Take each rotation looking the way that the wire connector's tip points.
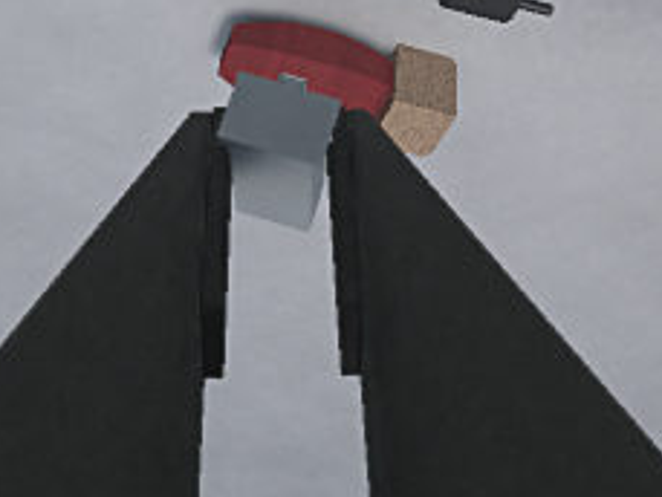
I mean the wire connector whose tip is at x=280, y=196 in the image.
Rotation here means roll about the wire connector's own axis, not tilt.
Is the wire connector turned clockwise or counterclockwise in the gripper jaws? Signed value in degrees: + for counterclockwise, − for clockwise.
-18
